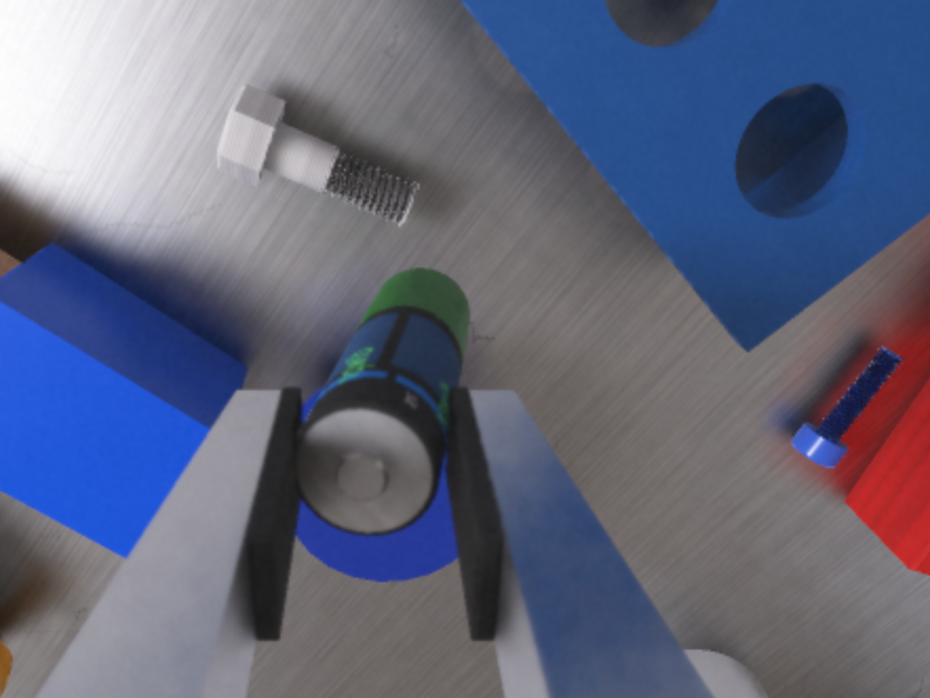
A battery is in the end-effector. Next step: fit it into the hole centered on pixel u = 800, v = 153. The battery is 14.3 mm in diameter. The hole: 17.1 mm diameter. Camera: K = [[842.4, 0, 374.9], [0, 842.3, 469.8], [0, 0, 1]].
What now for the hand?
Tilt the battery's back end 9.0° to the right, pivoting on its tip. Move the battery 50.3 mm to the right and 22.2 mm toward the top of the picture. Then guide it straight in.
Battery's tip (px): (421, 316)
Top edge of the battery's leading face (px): (422, 267)
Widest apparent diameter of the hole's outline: 148 px
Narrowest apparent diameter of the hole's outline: 116 px
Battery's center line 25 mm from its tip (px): (398, 377)
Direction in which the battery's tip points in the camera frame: [0.16, -0.45, 0.88]
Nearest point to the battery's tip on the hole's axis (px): (804, 154)
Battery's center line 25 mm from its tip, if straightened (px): (431, 382)
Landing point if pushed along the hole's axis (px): (421, 313)
